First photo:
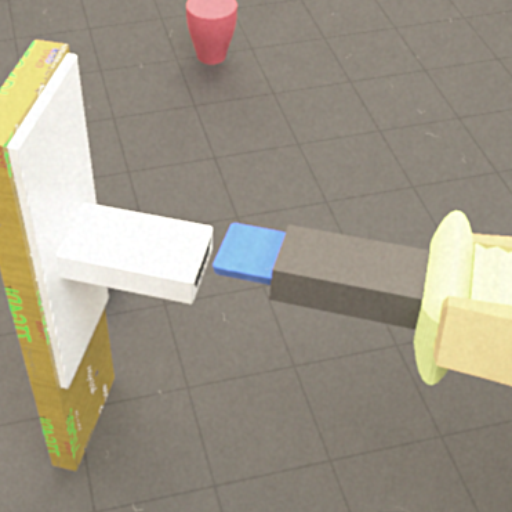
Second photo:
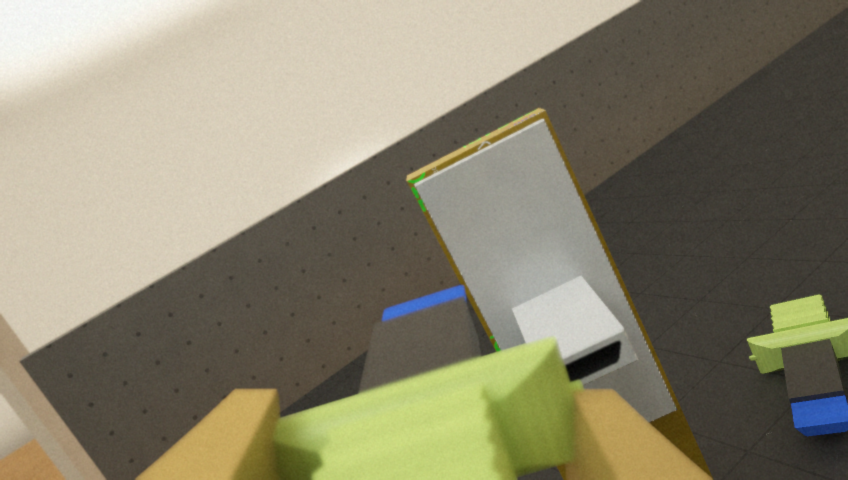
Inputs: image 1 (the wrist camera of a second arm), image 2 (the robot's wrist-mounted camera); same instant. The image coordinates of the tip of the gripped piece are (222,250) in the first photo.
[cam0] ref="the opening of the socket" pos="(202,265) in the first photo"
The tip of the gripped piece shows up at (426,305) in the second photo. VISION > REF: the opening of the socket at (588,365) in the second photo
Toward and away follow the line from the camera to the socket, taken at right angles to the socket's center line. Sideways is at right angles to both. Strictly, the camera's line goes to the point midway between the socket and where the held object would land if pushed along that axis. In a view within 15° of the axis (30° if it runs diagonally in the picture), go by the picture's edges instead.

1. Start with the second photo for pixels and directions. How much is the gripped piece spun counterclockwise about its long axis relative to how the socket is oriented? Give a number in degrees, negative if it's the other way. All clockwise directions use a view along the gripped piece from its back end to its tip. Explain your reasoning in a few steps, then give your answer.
Across its tip, its midline runs from (390,317) to (463,294)
Matched to the socket, that would run from (392,321) to (460,289)
So it's rolled about 9° clockwise
=> -9
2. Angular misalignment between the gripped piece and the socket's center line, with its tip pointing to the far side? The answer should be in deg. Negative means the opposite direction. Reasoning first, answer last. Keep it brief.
Tip at (426,305)
50 mm back along its center line: (424,427)
If it were straight, that would be at (434,430)
The difference has a component of 5.3 px to the near side
At about 6.38 px/mm, that's 5.3 / 6.38 = 0.8 mm
Its back end leans asin(0.8 / 50) = 1° that way, so its tip points to the far side
=> 1
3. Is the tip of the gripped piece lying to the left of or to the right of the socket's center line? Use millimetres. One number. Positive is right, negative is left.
-29.8
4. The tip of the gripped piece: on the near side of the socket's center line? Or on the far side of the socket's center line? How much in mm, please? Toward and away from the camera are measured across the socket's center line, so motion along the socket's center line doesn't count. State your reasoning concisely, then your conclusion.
The second photo: tip at (426,305), socket at (588,365)
The first photo: tip at (222,250), socket at (202,265)
Let g be the gap along the axis, d the offset away from the second photo's camera, and s the offset to the right in the second photo
s ≈ -29.8 mm
In the second photo it looks -26.8 mm out along the axis: 0.49 g + 0.86 d + 0.16 s = -26.8
In the first photo it looks 4.0 mm out along the axis: 0.98 g + 0.12 d + 0.13 s = 4.0
Solving: g = 12.0 mm, d = -32.5 mm
=> 32.5 mm to the near side
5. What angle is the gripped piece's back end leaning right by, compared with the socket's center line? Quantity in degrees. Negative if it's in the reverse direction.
-1
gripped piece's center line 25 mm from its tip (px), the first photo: (324,270)
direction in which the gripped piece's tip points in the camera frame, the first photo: [-0.96, -0.19, 0.21]
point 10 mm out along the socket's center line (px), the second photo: (599,384)
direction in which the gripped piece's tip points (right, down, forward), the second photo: [0.01, -0.25, 0.97]
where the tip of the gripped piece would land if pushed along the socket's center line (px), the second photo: (425,287)
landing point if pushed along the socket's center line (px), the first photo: (174,241)
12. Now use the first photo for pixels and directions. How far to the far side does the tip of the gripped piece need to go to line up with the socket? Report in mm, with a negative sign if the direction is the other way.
44.0
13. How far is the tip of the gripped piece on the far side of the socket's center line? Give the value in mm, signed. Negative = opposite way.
-44.0
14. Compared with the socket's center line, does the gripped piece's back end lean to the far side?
no
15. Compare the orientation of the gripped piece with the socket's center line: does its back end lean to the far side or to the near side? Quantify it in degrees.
2 degrees to the near side
